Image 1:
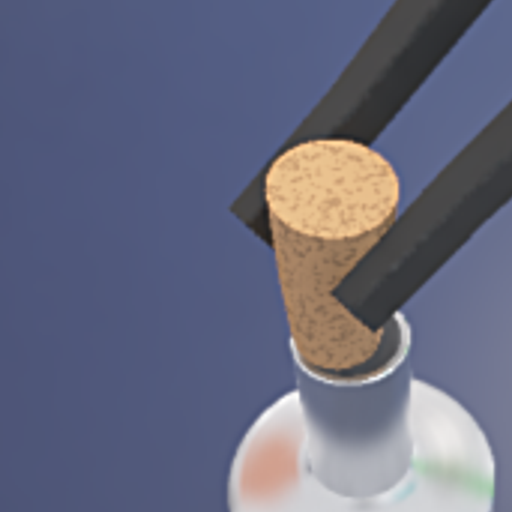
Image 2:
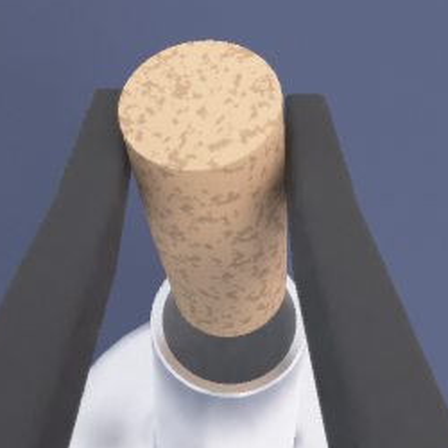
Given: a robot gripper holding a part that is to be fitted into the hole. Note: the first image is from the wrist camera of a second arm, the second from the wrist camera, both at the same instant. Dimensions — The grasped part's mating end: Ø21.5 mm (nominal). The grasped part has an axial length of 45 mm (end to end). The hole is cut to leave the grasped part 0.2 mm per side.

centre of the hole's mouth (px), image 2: (229, 318)
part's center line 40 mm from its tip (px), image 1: (333, 207)
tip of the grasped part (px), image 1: (336, 332)
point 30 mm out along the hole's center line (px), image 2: (233, 213)
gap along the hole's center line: 4 mm
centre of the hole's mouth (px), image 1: (350, 336)
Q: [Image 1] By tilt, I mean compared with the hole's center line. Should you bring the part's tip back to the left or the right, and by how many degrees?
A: The right, 3°
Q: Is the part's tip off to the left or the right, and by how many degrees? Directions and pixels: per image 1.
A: The left, 3°
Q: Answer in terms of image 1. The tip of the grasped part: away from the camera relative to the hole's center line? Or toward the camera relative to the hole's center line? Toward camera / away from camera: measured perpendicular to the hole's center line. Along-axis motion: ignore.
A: toward
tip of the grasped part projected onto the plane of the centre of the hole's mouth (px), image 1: (338, 345)
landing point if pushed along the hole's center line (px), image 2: (229, 297)
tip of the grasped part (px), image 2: (230, 283)
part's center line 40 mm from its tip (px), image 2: (204, 127)
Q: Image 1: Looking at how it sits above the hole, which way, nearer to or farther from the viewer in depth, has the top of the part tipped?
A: Toward the viewer
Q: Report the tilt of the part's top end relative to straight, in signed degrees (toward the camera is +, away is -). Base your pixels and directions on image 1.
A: +6°
